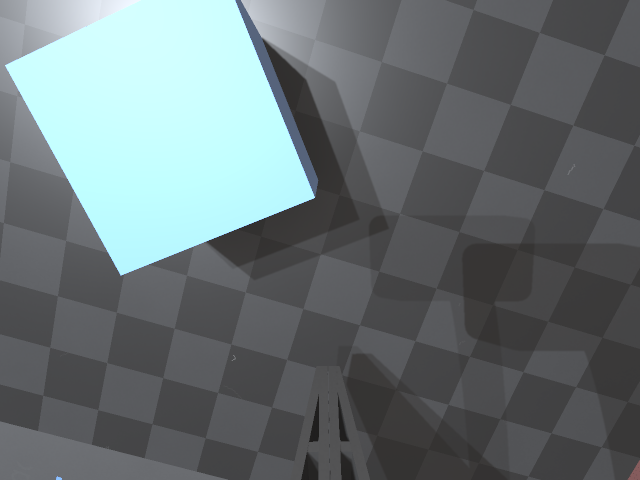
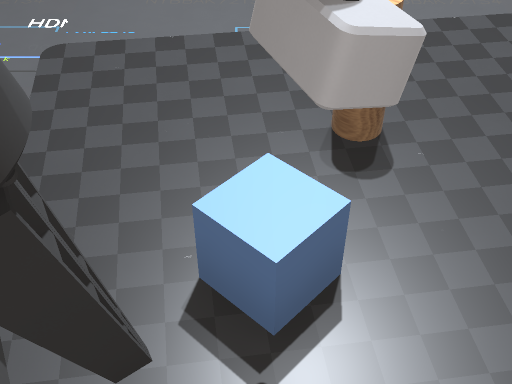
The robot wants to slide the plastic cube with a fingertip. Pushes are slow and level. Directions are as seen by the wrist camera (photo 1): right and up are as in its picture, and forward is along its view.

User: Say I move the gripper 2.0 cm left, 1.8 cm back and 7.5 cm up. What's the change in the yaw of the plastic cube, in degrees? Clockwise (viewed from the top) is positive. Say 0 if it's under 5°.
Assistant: -34
